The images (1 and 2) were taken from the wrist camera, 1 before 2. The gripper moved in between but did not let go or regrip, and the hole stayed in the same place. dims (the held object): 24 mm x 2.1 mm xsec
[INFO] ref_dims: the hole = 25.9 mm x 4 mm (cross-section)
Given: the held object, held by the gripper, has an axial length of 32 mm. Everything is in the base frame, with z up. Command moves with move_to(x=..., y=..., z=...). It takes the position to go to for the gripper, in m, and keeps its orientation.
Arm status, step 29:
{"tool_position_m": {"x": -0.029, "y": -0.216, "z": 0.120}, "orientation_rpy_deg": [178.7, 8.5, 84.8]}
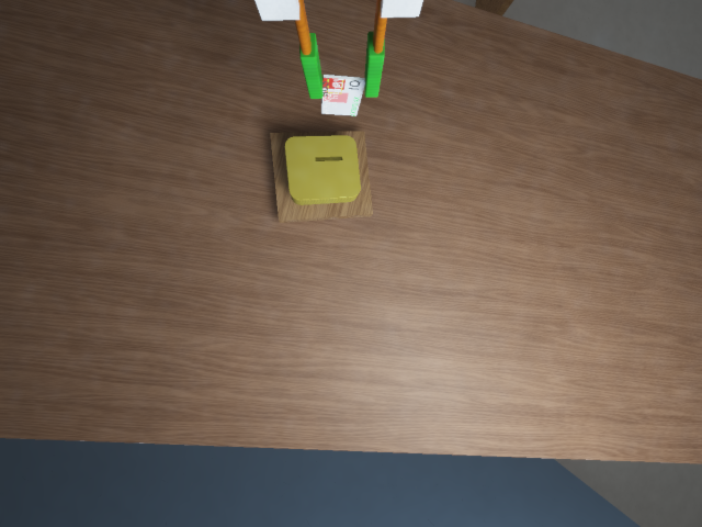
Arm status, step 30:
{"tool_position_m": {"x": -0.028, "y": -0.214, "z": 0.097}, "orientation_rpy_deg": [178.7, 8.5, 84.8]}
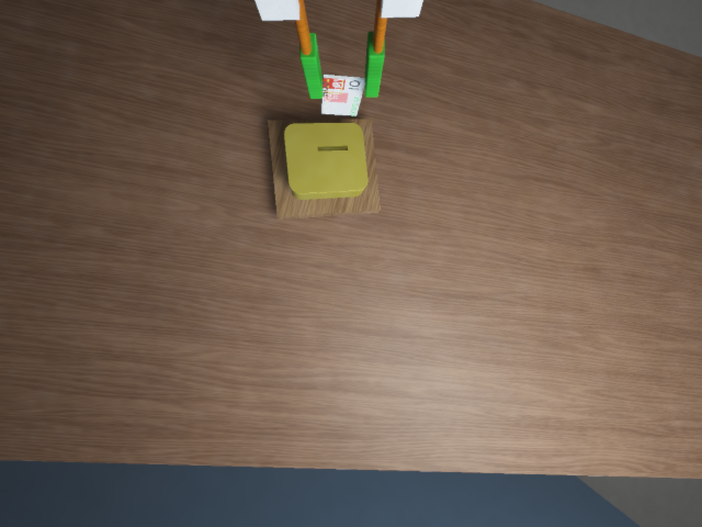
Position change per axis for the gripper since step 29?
{"x": 0.001, "y": 0.002, "z": -0.023}

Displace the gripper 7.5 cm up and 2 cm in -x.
move_to(x=-0.048, y=-0.214, z=0.172)

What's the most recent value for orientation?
[178.7, 8.5, 84.8]
